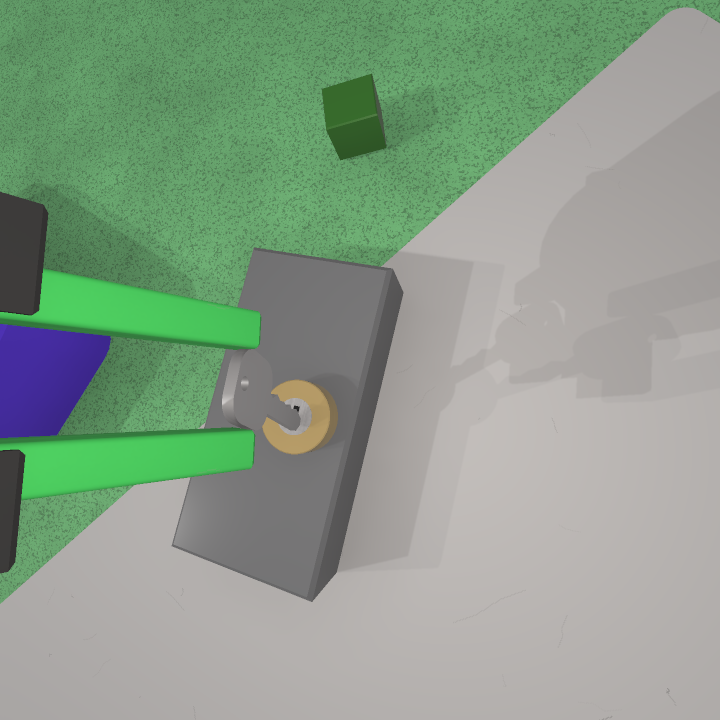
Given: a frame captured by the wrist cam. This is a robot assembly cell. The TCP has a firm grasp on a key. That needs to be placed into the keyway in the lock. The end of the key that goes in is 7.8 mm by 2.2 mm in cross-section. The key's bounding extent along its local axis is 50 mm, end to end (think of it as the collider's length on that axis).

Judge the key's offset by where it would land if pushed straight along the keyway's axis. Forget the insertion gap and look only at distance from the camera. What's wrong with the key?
Too close to the camera.

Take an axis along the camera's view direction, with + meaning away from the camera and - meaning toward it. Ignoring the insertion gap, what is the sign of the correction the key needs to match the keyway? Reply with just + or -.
+

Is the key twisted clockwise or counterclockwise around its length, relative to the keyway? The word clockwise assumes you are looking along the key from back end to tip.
counterclockwise

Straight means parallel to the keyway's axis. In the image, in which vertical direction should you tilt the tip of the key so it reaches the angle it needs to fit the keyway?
Up

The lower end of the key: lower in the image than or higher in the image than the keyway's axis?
lower

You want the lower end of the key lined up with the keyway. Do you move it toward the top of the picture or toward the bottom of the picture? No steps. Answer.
up

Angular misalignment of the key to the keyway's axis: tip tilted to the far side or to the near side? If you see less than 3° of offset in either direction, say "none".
none

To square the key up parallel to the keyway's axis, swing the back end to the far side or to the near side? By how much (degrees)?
far side, 2°
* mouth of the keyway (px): (294, 416)
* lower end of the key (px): (297, 421)
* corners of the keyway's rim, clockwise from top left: (294, 405), (299, 406), (294, 427), (288, 426)
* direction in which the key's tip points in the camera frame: [0.20, 0.36, 0.91]
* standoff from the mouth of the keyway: 0 mm
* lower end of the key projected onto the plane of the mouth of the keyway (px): (298, 421)
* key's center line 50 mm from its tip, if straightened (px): (221, 421)
